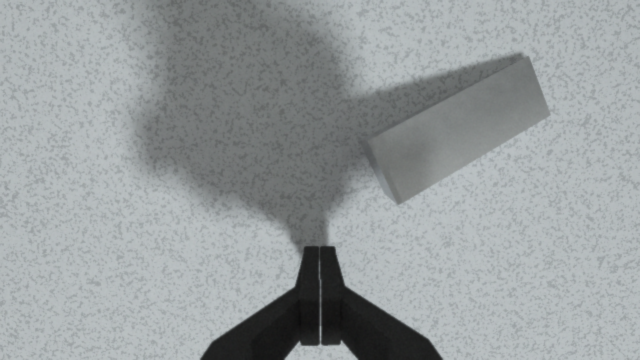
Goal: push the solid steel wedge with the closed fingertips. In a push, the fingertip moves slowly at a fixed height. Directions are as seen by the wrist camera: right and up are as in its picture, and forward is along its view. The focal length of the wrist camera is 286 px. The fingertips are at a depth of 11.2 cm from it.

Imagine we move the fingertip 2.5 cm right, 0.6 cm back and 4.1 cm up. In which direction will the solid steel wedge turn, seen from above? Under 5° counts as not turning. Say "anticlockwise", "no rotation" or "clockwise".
clockwise
